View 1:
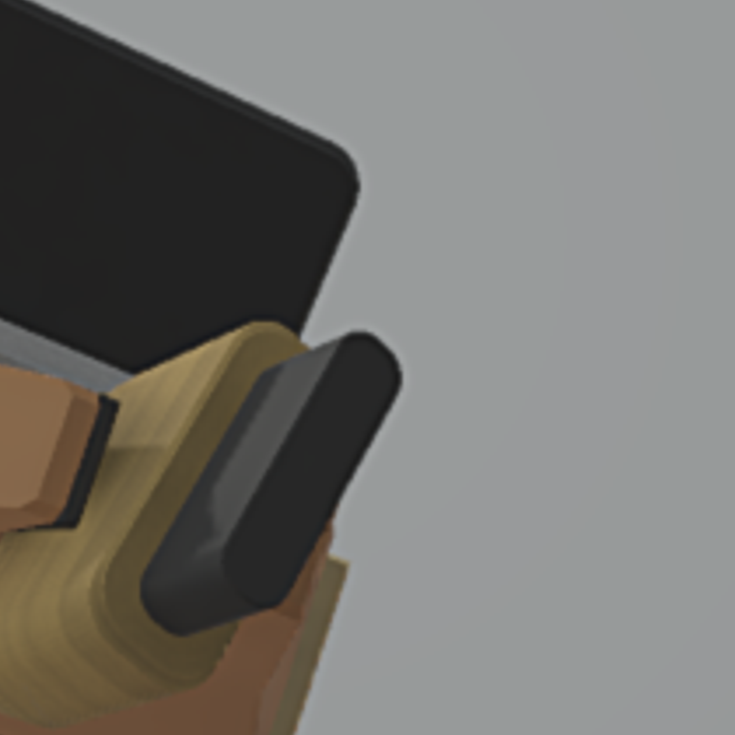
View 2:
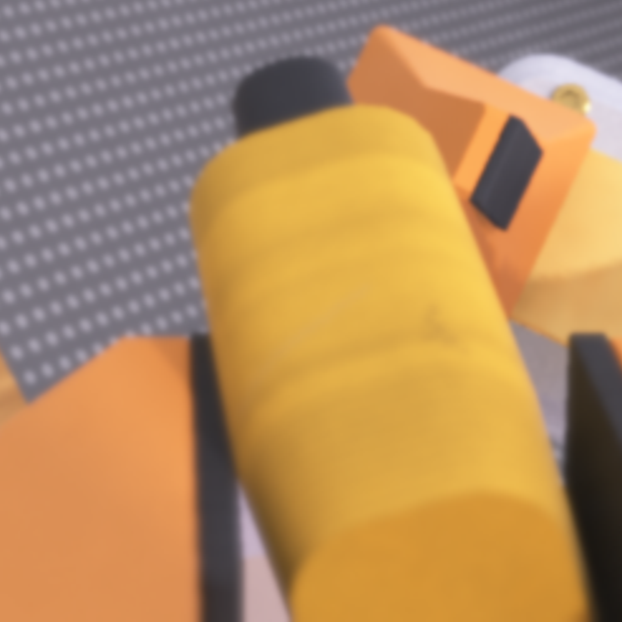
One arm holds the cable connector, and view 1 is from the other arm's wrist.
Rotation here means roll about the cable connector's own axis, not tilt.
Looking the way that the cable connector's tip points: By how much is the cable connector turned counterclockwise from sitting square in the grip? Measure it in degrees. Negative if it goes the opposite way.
17
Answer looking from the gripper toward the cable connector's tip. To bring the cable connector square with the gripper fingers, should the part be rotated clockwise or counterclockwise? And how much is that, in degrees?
17° clockwise
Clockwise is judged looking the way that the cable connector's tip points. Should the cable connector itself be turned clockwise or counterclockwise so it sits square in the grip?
clockwise
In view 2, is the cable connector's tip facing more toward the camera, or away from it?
away
